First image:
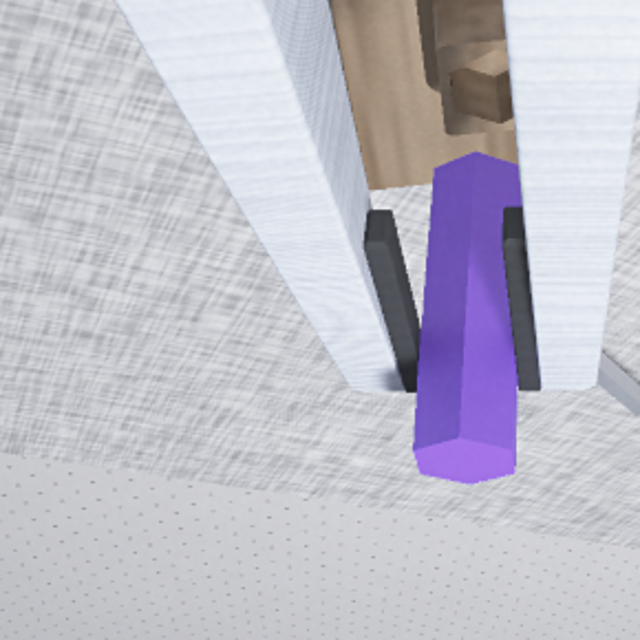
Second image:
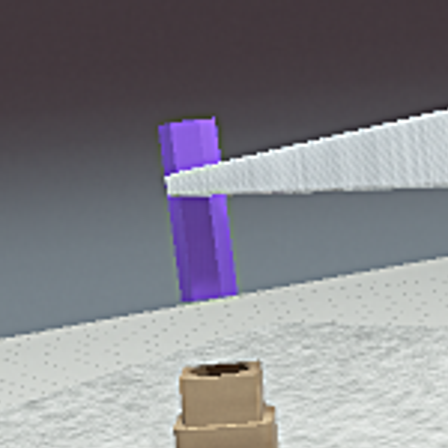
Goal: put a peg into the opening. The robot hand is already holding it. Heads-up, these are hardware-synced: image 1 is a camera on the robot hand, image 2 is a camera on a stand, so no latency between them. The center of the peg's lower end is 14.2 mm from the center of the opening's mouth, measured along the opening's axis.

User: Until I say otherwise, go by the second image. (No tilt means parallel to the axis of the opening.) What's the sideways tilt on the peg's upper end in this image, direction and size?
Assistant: Left, 2°

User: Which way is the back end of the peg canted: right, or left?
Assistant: It's canted left.

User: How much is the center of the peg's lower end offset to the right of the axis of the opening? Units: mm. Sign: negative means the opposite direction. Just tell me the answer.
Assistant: -0.8

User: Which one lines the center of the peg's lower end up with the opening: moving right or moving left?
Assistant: Right

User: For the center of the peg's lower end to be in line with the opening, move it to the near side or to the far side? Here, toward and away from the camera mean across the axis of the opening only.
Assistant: Near side

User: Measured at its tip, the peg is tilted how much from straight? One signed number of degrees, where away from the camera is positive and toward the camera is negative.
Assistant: -7°

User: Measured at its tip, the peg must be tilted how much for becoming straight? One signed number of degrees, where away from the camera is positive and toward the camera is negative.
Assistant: +7°
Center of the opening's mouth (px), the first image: x=498, y=87
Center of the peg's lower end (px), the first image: x=479, y=182
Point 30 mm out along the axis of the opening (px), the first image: x=521, y=282
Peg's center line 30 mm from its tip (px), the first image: x=467, y=411
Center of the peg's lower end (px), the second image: x=209, y=298
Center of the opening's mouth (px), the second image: x=220, y=370
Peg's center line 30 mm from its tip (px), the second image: x=190, y=150
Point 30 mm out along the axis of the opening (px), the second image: x=206, y=223
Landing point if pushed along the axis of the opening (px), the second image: x=216, y=367
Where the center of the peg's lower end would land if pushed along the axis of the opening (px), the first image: x=471, y=96

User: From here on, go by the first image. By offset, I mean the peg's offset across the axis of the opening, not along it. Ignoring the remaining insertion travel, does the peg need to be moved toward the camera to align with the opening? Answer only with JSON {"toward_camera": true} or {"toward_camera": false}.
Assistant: {"toward_camera": true}

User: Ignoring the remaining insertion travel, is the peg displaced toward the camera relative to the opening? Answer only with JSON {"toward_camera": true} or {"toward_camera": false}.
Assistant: {"toward_camera": false}

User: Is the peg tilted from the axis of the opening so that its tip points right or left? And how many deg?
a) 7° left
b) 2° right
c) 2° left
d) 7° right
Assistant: d

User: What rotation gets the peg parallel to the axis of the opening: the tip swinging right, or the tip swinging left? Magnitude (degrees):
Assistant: Left, 7°
